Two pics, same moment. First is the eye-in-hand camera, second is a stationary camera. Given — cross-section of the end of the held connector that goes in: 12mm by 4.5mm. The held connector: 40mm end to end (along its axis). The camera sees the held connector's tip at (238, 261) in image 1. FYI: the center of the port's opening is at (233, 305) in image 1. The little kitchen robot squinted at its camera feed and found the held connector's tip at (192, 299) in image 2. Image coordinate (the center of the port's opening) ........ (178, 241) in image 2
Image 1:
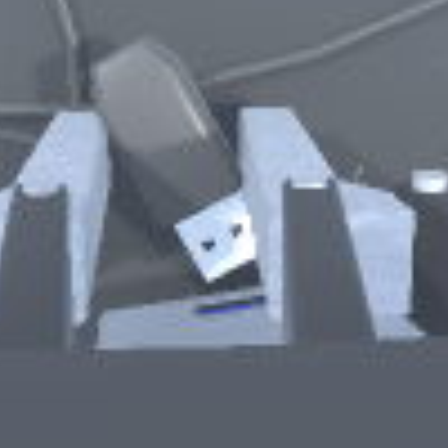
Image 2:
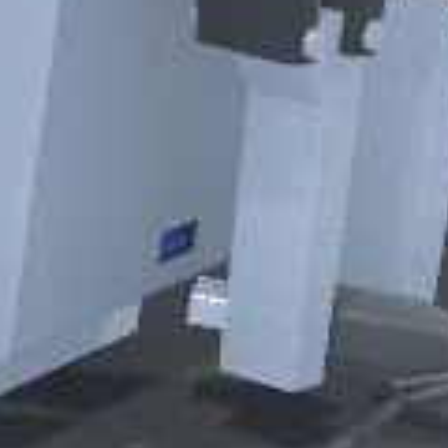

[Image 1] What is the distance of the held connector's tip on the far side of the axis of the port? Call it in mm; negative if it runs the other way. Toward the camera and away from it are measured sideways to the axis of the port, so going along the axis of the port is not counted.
8

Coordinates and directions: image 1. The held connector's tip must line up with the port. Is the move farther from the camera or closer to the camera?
Closer

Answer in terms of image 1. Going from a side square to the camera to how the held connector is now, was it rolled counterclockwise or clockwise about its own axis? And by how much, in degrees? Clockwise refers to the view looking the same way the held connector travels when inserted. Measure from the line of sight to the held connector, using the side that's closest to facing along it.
Can't tell exactly from this view: probably between 12° clockwise and 18° counterclockwise. I'd look again from closer, or from another side.

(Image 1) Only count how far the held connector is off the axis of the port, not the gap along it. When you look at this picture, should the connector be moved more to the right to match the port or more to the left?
left

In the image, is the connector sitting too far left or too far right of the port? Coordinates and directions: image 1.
Right

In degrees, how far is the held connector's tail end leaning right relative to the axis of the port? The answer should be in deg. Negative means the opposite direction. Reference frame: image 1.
-20
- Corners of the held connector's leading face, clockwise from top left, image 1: (206, 273), (269, 240), (271, 249), (207, 282)
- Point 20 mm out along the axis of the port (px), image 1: (215, 188)
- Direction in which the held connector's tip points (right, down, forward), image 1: [0.49, 0.87, 0.09]
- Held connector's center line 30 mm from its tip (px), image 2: (388, 333)
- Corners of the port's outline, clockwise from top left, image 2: (162, 233), (198, 218), (193, 249), (157, 265)
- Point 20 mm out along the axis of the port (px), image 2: (297, 274)
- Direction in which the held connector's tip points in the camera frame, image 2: [-0.98, -0.17, 0.04]
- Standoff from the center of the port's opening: 5 mm
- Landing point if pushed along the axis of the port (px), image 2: (164, 291)
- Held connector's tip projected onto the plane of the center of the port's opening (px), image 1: (242, 287)

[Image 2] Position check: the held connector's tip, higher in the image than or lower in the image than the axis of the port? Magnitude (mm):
Lower, 8 mm

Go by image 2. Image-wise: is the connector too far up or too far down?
Too far down

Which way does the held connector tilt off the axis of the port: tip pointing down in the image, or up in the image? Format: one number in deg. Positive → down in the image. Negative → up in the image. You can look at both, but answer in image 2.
6
